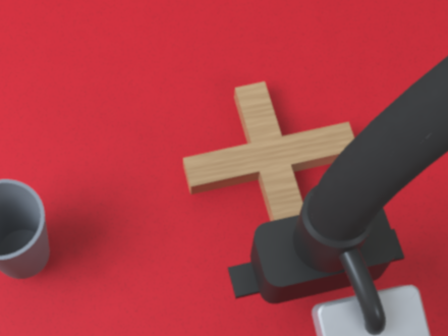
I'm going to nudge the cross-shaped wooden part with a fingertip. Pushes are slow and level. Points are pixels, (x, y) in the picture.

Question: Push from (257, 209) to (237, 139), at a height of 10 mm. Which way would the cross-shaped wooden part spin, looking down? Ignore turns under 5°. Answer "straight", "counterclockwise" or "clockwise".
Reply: clockwise
